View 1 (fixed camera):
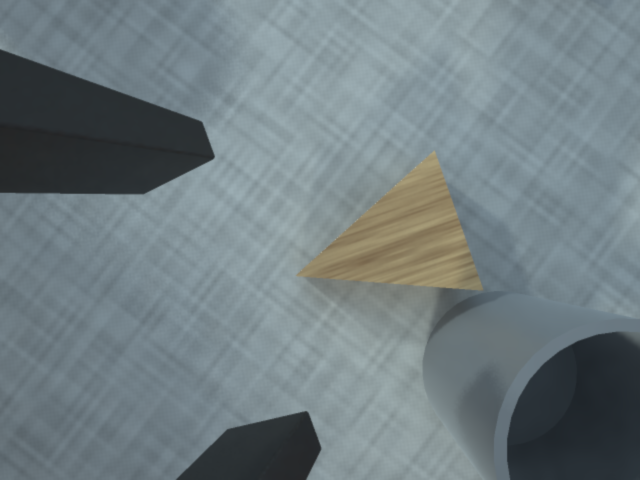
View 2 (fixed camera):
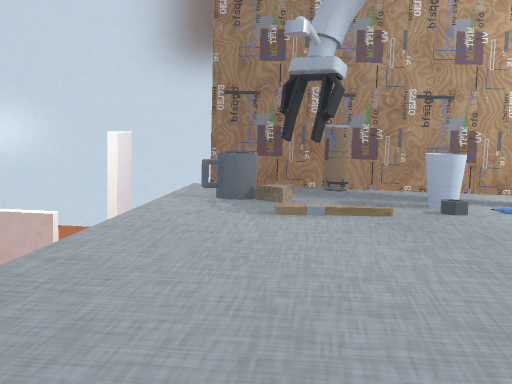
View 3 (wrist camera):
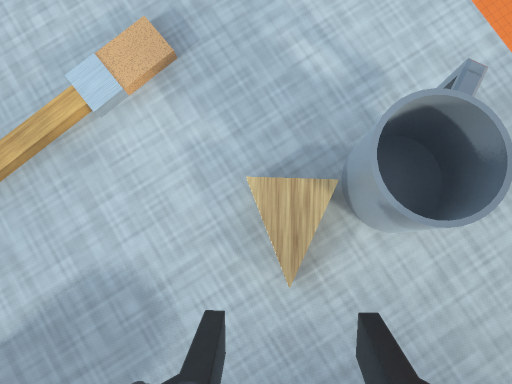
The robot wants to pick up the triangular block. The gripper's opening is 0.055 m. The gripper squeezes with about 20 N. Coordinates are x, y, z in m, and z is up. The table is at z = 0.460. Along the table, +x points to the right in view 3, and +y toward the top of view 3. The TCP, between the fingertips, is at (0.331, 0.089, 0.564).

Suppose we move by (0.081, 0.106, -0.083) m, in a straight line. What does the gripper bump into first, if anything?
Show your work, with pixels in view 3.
Path of the gripper's tip: (290, 334) to (405, 139)
Height above the table: 0.104 m to 0.021 m
After 0.058 m, a finger hits the mug at (418, 222).
Answer: The mug
